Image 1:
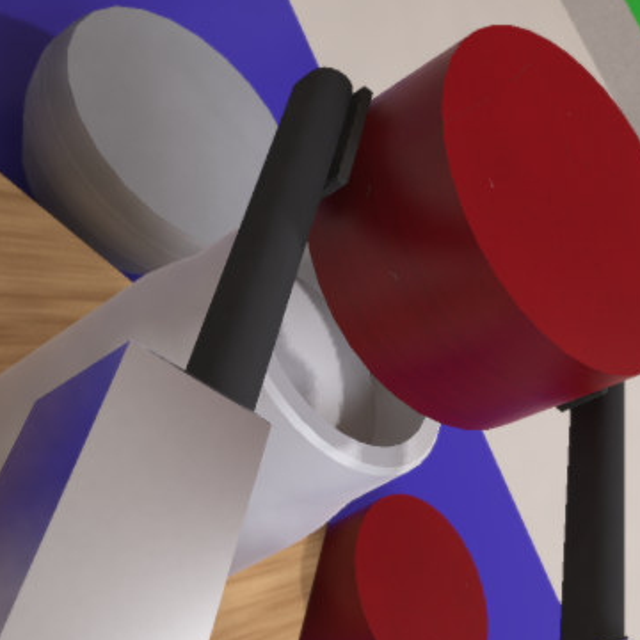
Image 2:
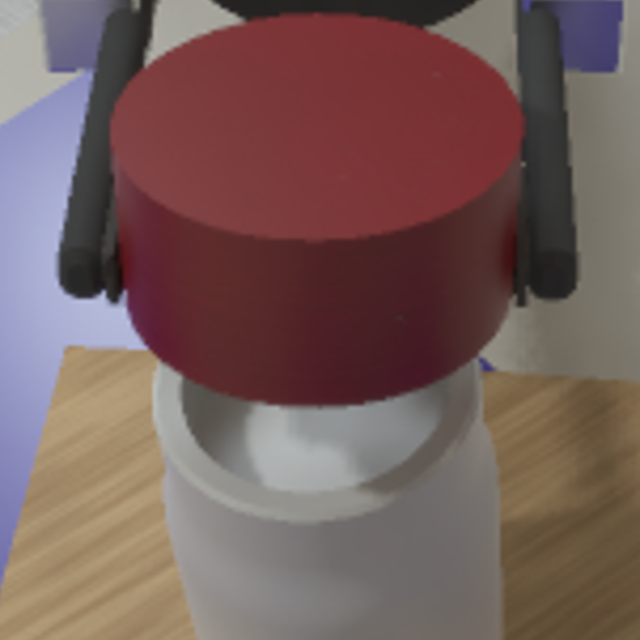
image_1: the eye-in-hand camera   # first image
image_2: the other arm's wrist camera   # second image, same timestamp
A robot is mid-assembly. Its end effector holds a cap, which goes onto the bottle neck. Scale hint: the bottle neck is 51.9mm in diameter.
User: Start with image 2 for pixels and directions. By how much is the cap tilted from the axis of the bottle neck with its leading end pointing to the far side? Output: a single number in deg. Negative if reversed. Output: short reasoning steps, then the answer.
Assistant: If it were straight, the cap would be seen about 41° from end-on
It's seen about 52° from end-on
Its back end leans 52 - 41 = 11° to the far side, so its leading end points to the near side
=> -11

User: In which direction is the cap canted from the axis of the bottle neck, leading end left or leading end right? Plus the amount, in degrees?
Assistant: 5° left
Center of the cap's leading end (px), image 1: (443, 262)
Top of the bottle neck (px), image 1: (350, 333)
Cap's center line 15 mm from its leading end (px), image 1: (510, 228)
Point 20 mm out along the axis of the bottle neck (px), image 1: (438, 281)
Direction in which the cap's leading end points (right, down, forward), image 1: [-0.77, 0.37, 0.52]
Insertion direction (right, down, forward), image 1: [-0.81, 0.47, 0.34]
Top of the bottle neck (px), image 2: (315, 380)
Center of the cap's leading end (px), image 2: (318, 281)
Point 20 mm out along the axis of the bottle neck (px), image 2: (303, 296)
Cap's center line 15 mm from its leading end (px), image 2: (317, 198)
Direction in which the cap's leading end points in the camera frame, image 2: [-0.03, 0.66, 0.75]
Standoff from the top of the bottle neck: 23.3 mm
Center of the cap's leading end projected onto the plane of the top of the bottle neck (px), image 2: (331, 379)
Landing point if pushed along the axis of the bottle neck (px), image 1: (340, 325)
